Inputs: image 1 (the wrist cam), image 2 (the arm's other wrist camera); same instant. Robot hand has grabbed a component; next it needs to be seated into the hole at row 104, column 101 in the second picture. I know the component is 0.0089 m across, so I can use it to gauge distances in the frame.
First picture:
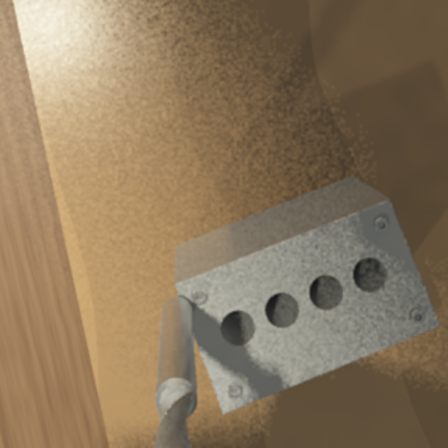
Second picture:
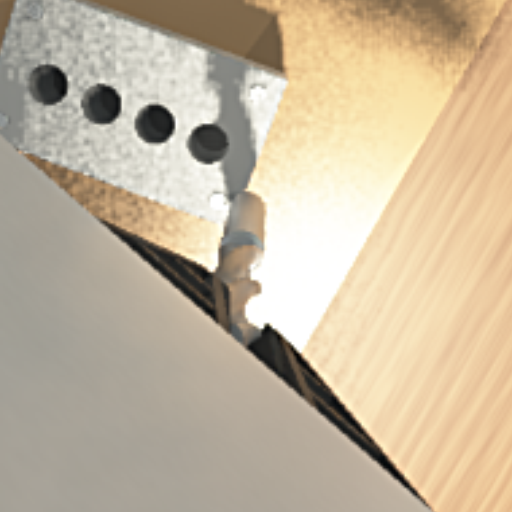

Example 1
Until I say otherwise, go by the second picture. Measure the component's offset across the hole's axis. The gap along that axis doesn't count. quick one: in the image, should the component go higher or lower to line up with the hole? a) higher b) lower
a
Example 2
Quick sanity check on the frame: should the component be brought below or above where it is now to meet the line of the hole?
Above
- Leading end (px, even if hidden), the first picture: (176, 311)
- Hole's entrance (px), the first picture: (326, 292)
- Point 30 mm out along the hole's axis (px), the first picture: (358, 341)
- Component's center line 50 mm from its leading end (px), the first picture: (176, 416)
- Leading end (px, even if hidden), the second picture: (247, 209)
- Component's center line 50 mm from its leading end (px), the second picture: (240, 260)
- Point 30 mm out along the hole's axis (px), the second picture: (73, 115)
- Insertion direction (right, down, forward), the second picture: [0.07, -0.17, 0.98]
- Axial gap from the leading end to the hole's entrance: 1 mm
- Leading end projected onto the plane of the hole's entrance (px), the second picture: (247, 207)
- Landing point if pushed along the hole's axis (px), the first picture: (176, 309)
